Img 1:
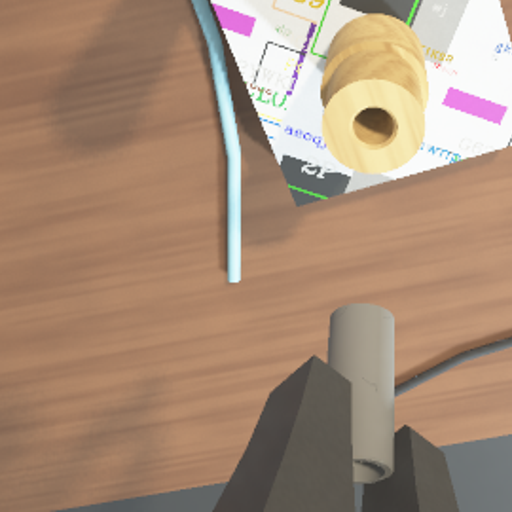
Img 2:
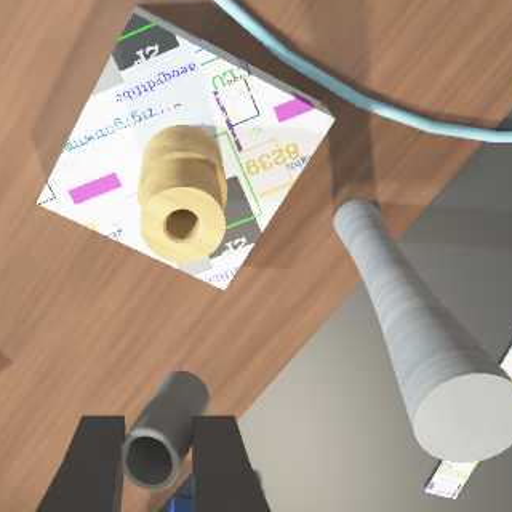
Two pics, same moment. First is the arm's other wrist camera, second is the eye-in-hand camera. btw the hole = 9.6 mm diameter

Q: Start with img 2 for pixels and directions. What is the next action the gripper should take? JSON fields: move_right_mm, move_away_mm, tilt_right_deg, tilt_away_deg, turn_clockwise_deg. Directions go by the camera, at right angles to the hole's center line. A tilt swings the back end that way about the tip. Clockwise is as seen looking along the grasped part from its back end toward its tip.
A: {"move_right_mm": -0.1, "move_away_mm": 0.9, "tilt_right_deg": 15, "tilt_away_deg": 17, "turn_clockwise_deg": 0}
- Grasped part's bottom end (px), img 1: (362, 319)
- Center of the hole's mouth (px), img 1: (373, 127)
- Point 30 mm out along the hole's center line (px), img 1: (371, 195)
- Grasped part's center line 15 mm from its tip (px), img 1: (357, 429)
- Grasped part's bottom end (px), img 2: (183, 396)
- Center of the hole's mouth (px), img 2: (182, 225)
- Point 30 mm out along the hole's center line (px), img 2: (182, 288)
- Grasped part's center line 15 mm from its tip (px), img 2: (158, 442)
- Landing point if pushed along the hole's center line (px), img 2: (182, 223)
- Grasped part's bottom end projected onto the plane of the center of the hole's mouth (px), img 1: (370, 130)
